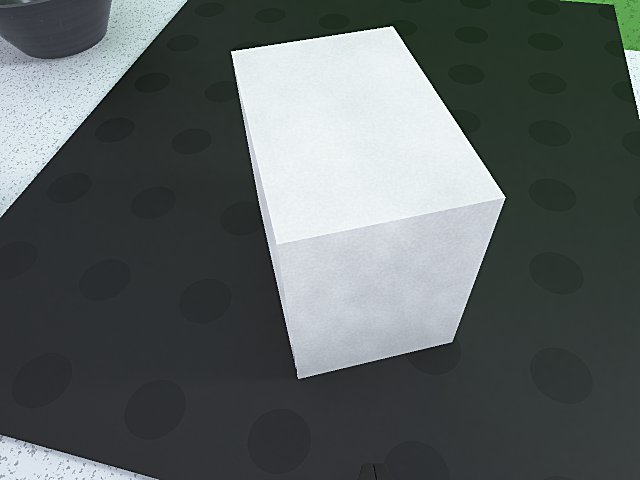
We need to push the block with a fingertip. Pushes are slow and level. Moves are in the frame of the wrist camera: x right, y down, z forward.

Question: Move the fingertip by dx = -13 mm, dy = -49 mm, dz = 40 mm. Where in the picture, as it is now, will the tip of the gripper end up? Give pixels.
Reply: [326, 289]

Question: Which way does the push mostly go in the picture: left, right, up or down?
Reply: up

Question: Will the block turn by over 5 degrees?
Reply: Yes.

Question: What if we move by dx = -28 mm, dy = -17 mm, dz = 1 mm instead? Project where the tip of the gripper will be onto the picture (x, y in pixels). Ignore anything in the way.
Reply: [275, 412]

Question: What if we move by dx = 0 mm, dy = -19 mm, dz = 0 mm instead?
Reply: [373, 405]
